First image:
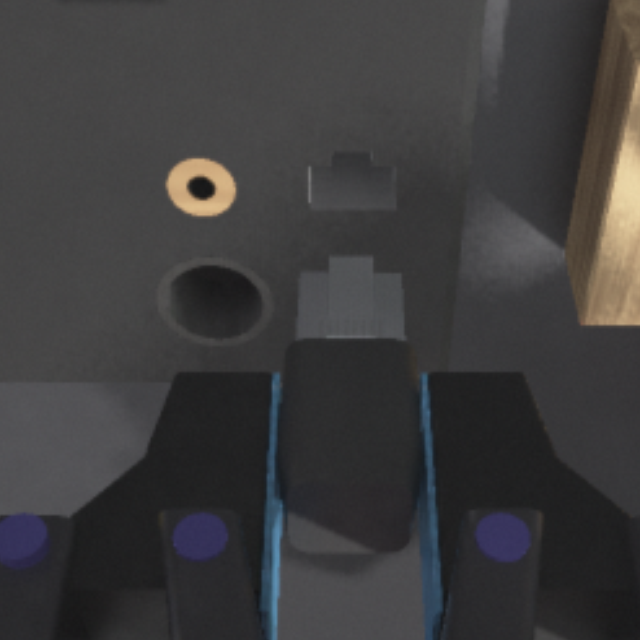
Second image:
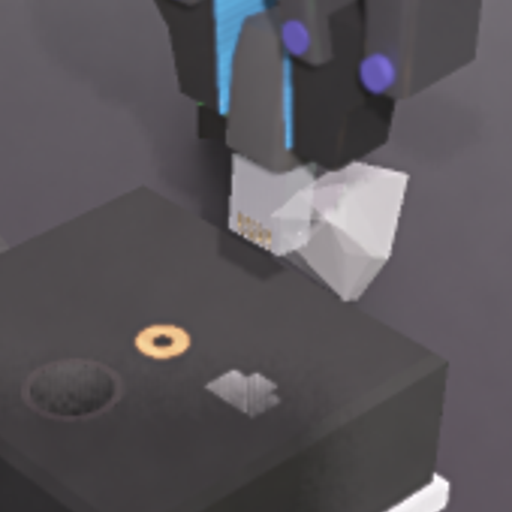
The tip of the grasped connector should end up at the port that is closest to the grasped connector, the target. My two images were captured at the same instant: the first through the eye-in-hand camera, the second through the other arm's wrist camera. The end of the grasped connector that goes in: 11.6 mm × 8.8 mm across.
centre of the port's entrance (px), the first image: (352, 188)
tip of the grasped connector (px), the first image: (350, 294)
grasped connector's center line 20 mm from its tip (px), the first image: (350, 409)
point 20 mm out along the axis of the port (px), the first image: (352, 280)
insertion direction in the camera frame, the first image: [0.00, -0.73, 0.68]
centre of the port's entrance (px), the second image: (243, 393)
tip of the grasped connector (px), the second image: (267, 237)
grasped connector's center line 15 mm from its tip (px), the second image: (275, 150)
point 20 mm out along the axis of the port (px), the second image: (245, 295)
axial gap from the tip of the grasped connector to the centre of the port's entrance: 29 mm
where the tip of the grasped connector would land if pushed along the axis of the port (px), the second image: (263, 380)
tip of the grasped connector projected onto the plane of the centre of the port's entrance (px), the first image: (350, 156)
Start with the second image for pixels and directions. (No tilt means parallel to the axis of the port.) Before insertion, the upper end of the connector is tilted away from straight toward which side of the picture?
Right
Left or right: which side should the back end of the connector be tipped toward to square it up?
Left
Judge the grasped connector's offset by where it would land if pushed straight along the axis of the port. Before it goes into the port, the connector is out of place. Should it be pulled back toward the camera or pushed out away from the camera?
Pulled back
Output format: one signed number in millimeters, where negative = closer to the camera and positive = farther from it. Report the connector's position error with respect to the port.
4
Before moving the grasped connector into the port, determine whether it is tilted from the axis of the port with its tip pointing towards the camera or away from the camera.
towards
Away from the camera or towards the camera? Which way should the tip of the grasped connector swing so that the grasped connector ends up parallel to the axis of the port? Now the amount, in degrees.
3° away
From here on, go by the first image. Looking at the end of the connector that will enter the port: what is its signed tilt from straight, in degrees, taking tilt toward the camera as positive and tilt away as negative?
-5°
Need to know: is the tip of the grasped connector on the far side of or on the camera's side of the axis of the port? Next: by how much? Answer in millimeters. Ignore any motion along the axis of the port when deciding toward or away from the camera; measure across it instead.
5 mm to the camera's side
